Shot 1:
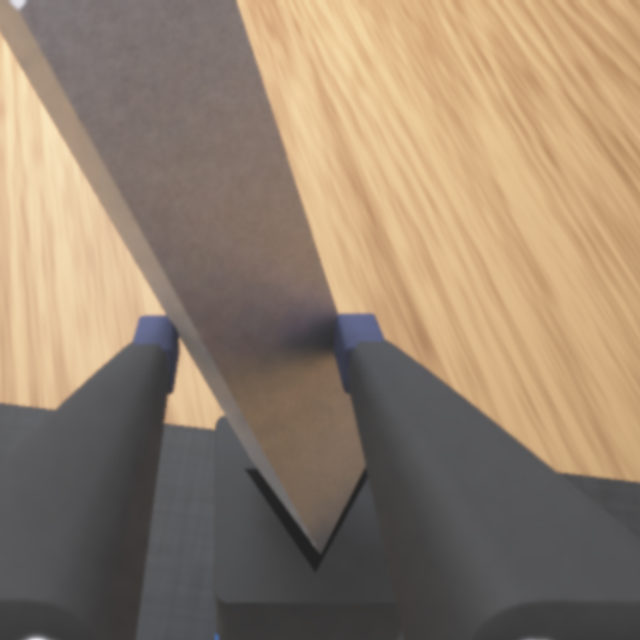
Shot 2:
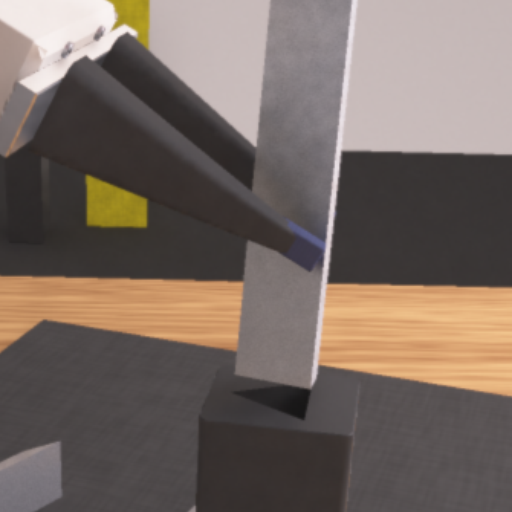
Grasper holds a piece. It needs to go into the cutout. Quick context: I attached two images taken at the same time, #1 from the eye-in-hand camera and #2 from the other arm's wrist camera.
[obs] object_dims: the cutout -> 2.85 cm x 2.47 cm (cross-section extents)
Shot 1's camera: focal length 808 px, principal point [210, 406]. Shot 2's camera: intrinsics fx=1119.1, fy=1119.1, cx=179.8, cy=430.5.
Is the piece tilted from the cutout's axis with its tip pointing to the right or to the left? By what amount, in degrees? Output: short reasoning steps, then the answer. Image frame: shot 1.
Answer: Tip at [315, 482]
50 mm back along its center line: [246, 339]
If it were straight, that would be at [338, 330]
The difference has a component of 90.0 px to the left
At about 6.23 px/mm, that's 90.0 / 6.23 = 14.4 mm
Its back end leans asin(14.4 / 50) = 17° that way, so its tip points to the right
=> right, 17°
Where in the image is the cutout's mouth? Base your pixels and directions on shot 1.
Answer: [310, 501]
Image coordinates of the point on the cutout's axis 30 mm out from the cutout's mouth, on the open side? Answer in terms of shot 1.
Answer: [321, 426]
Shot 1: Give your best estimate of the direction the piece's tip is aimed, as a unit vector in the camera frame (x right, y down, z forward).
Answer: [0.33, 0.54, 0.78]
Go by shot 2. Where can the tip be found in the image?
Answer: [287, 380]
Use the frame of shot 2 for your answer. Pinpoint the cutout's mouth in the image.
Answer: [282, 397]
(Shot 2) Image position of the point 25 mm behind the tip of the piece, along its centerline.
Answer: [295, 298]
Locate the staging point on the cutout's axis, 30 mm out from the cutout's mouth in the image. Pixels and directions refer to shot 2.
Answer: [289, 306]
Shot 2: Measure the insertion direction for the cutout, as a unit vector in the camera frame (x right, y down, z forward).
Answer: [-0.02, 0.89, 0.46]
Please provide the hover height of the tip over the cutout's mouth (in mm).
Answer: 6.4 mm
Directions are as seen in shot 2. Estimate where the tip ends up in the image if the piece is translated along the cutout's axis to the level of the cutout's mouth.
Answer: [285, 399]
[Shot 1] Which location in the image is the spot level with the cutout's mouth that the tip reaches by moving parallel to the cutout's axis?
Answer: [313, 496]
